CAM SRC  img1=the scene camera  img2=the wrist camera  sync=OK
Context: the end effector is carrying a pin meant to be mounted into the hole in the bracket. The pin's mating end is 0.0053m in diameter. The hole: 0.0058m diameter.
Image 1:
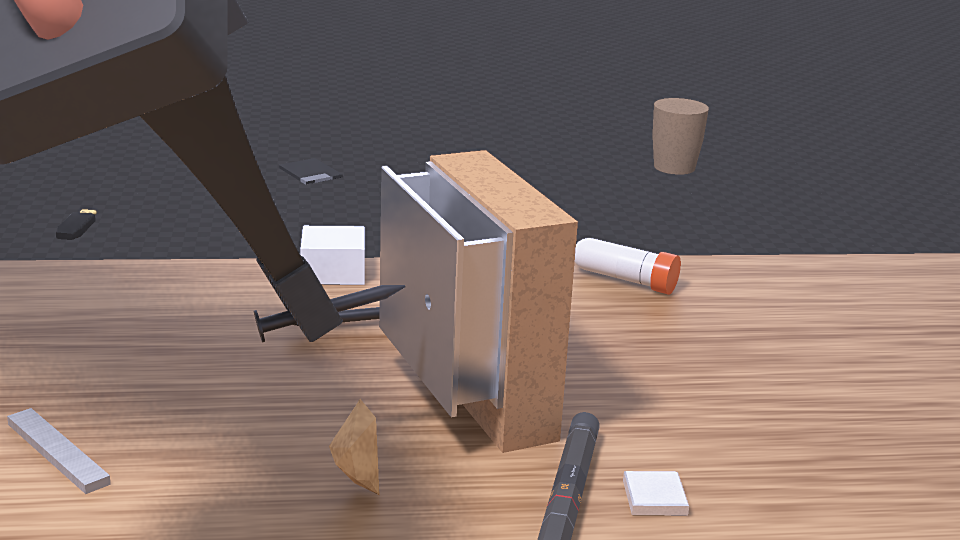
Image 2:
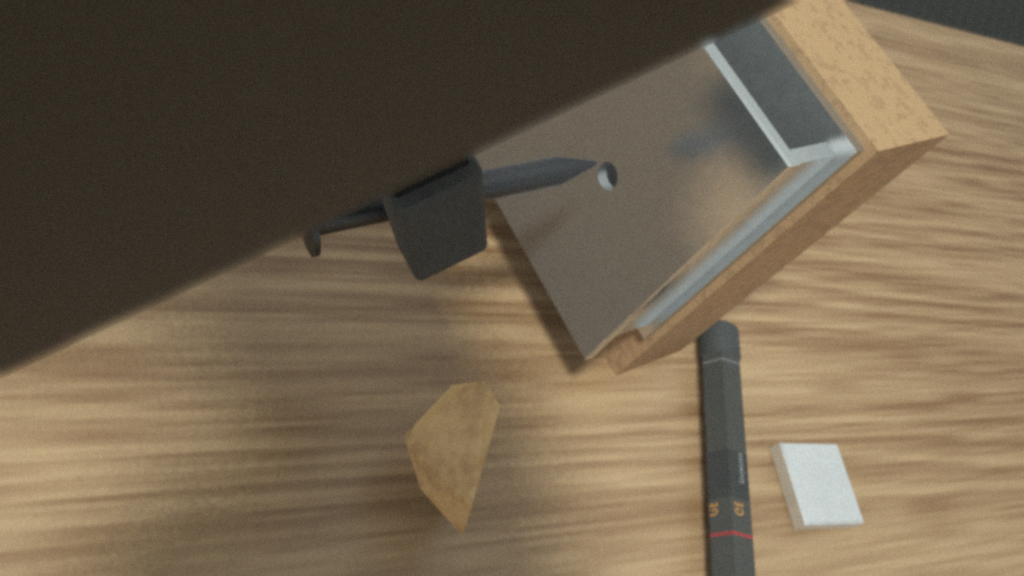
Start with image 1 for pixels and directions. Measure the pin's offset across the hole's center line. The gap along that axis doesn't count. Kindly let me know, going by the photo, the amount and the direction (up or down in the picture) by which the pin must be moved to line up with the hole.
Down, 6.8 mm
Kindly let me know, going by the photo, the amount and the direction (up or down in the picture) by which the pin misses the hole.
Up, 6.8 mm
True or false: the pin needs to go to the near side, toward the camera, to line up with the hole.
False
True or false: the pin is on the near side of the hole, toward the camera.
True
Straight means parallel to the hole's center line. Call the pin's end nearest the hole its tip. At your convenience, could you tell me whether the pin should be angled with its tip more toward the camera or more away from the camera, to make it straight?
Away
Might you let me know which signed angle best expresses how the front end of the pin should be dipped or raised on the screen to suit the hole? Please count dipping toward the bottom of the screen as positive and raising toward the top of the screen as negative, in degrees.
+7°
